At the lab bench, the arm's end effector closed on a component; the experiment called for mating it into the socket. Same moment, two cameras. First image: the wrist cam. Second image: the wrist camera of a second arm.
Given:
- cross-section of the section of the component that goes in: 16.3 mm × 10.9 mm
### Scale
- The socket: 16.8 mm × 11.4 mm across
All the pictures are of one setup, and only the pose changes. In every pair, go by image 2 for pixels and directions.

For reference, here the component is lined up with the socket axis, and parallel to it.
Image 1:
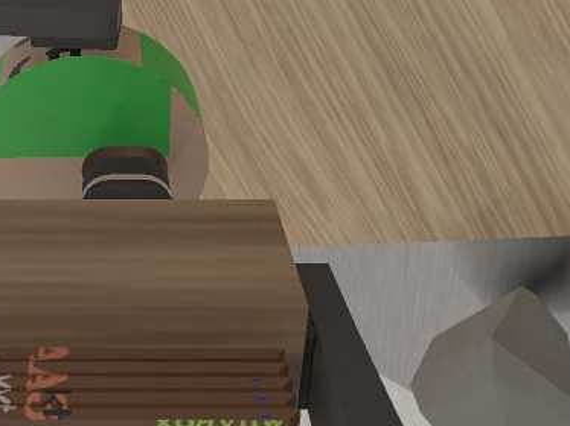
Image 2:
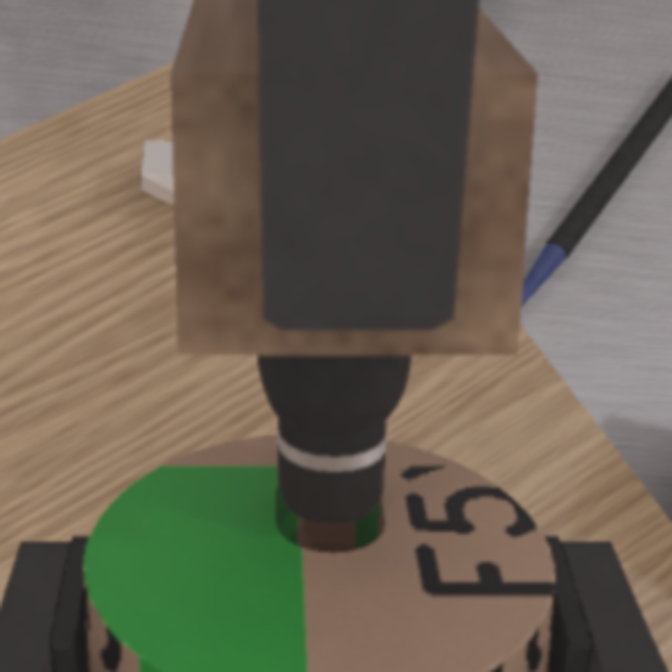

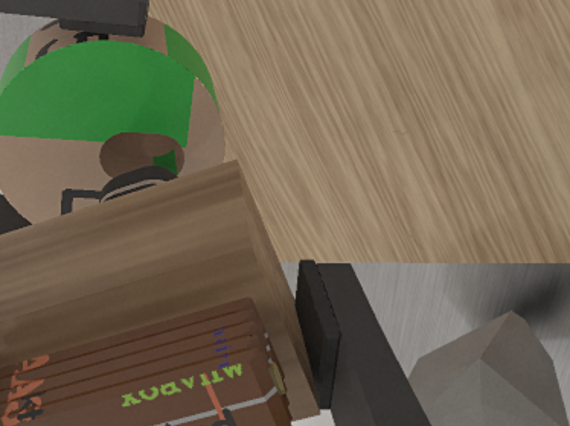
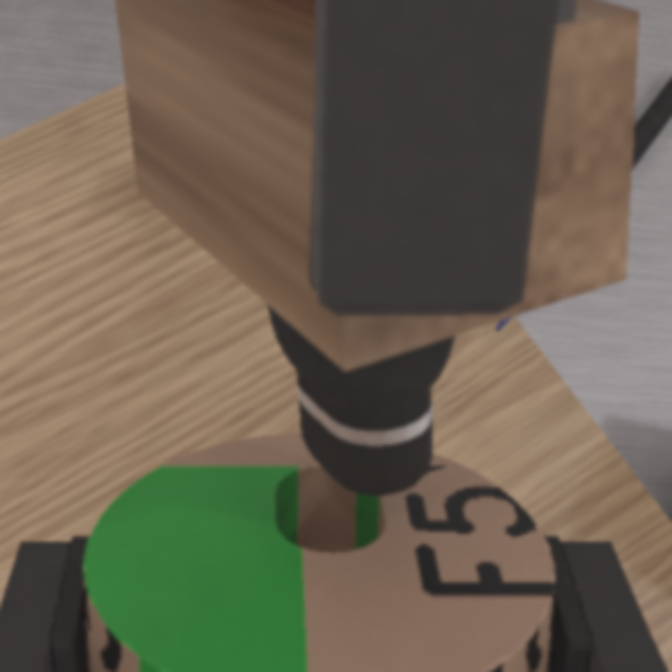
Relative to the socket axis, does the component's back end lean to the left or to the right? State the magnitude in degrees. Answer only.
Left, 3.6°
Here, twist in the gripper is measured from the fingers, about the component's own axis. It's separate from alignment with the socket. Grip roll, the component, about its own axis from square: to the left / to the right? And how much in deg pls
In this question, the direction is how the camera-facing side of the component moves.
Right, 22.4°
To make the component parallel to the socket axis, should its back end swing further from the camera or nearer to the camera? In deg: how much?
Further, 4.3°
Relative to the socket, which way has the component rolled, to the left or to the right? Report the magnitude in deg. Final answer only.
Right, 26.4°

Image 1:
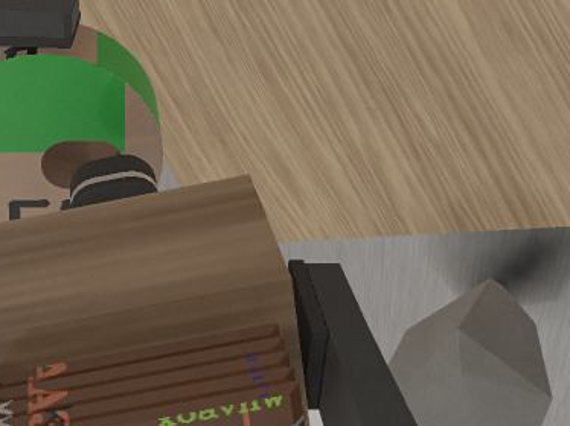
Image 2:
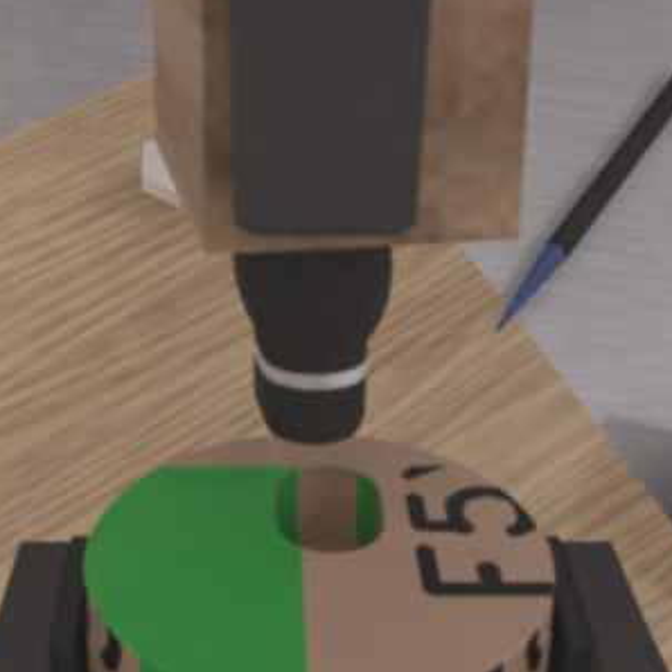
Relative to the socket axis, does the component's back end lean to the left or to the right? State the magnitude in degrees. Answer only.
Right, 0.1°
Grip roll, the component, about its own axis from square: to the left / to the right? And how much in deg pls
Right, 10.5°
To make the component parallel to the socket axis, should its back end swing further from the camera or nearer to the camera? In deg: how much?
Nearer, 3.8°
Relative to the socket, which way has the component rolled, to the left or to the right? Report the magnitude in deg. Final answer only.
Right, 10.1°

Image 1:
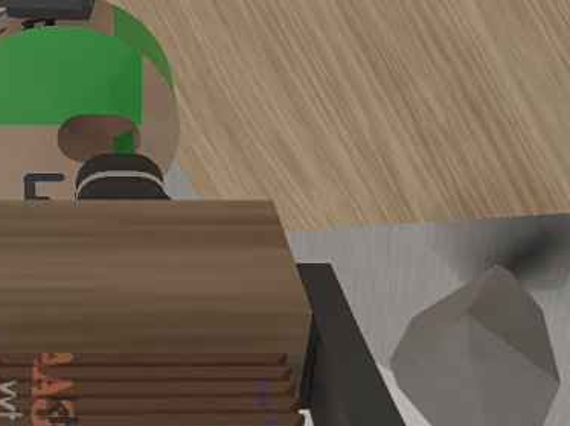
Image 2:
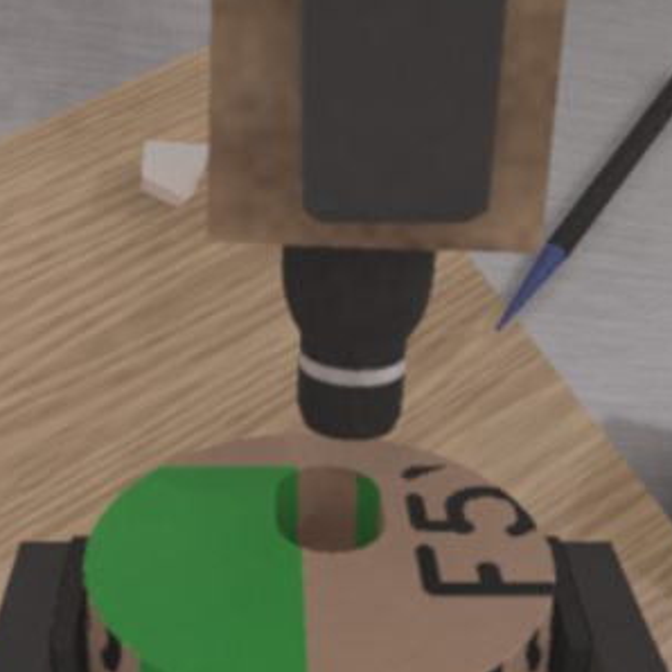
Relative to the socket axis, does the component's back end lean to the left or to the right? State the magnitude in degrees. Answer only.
Right, 1.7°
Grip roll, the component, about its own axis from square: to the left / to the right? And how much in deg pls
Left, 1.4°
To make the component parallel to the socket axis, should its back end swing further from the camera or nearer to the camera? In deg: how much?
Nearer, 1.9°
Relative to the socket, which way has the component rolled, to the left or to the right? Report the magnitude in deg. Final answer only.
Left, 1.4°
